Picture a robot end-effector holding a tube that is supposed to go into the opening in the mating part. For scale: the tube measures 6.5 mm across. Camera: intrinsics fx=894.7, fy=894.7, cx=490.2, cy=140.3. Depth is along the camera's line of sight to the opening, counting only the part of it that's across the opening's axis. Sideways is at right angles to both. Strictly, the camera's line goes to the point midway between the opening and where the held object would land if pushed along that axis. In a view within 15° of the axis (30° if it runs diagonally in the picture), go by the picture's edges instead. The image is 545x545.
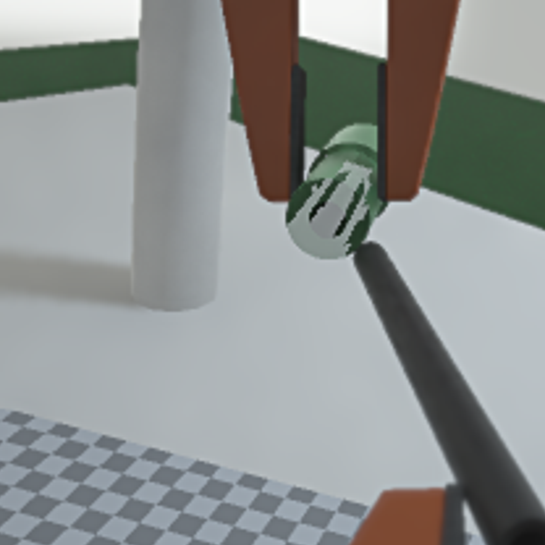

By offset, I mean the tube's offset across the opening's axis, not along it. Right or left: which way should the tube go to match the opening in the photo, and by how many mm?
Left, 10.7 mm
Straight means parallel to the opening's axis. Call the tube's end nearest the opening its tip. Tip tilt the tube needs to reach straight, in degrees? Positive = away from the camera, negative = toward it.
-10°
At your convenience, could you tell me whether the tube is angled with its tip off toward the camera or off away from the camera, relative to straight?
Away
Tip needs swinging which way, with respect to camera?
Toward the camera.
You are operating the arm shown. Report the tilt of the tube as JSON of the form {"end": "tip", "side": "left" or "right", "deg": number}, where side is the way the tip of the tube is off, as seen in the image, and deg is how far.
{"end": "tip", "side": "left", "deg": 13}
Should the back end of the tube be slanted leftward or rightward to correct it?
It should be slanted leftward.
